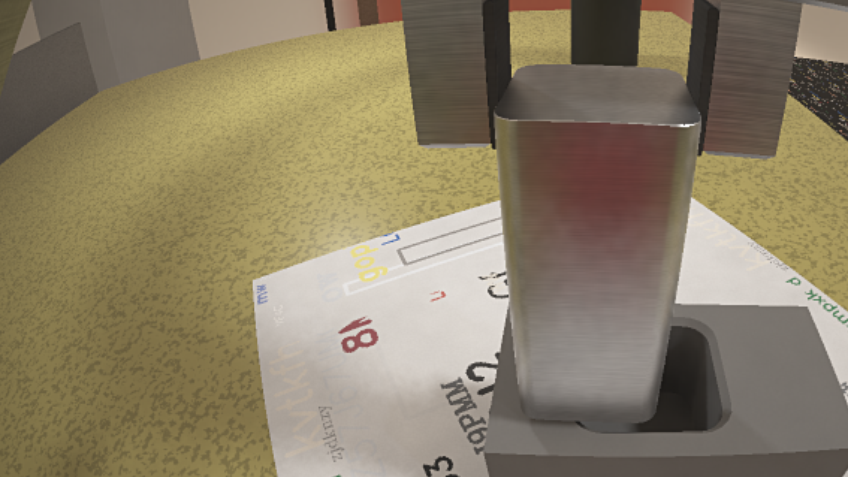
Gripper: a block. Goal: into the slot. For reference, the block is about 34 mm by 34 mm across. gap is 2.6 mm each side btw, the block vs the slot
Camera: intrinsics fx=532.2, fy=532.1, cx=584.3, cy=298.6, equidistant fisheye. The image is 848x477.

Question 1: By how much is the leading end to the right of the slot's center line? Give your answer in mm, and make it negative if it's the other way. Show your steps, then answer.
Leading end at [589, 370], slot at [647, 369]
Gap along the axis ≈ 2.3 mm
Pushed straight in, it lands at [589, 376]
Its miss has a component of 57.3 px left
Scale that way ≈ 3.71 px/mm
Offset = 57.3 / 3.71 = 15.4 mm
Answer: -15.4
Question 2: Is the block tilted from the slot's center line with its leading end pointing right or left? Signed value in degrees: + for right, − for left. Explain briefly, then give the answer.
Leading end at [589, 370]
50 mm back along its center line: [595, 204]
If it were straight, that would be at [595, 204]
The difference has a component of 0.0 px right
At about 4.89 px/mm, that's 0.0 / 4.89 = 0.0 mm
Its rear end leans asin(0.0 / 50) = 0° that way
Answer: 0
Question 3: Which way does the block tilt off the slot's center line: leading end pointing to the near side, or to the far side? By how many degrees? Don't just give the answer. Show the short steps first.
If it were straight, the block would be seen about 42° from end-on
It's seen about 42° from end-on
Its rear end leans 42 - 42 = 0°
Answer: 0°
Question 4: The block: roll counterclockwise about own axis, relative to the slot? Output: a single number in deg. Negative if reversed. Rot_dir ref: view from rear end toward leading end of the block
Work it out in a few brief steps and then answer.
Across its leading end, its midline runs from [525, 367] to [653, 372]
Matched to the slot, that would run from [525, 368] to [653, 371]
So it's rolled about 1° clockwise
Answer: -1
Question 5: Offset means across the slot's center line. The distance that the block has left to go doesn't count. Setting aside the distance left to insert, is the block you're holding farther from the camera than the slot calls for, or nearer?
Nearer
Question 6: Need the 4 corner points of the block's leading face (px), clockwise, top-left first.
[532, 324], [649, 328], [657, 423], [518, 418]
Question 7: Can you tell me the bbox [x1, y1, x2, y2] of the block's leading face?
[518, 324, 657, 423]
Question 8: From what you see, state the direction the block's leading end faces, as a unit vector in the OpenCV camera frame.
[-0.02, 0.76, 0.65]
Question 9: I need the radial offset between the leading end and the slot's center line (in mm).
16.1
